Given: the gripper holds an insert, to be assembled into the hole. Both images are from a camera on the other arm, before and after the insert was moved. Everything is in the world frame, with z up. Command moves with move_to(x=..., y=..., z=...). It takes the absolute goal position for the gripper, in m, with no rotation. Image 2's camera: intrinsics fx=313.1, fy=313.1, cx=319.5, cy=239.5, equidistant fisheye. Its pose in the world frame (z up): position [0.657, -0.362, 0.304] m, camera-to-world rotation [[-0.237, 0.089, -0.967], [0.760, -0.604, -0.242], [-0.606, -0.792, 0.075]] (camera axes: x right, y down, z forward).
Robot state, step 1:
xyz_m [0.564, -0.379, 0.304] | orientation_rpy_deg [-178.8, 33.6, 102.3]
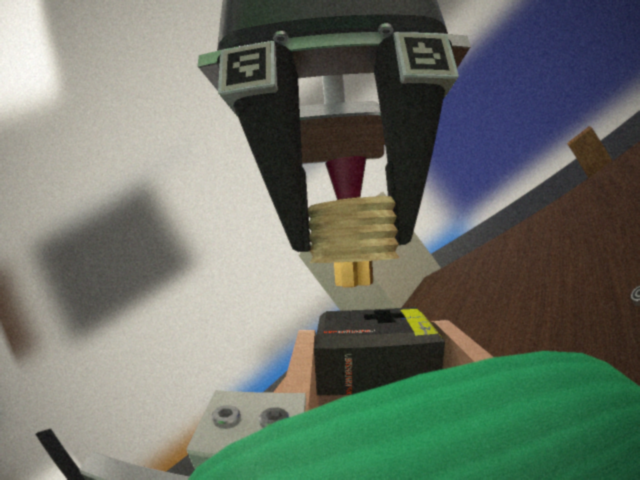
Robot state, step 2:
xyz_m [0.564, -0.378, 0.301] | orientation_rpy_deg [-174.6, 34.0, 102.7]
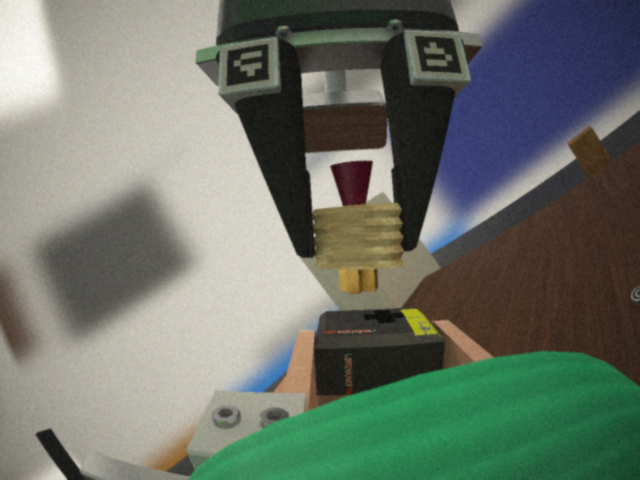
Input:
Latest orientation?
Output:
[-174.6, 34.0, 102.7]
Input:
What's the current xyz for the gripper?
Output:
[0.564, -0.378, 0.301]
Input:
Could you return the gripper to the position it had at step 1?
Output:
move_to(x=0.564, y=-0.379, z=0.304)
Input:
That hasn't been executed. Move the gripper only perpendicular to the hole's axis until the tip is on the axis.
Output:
move_to(x=0.561, y=-0.372, z=0.297)
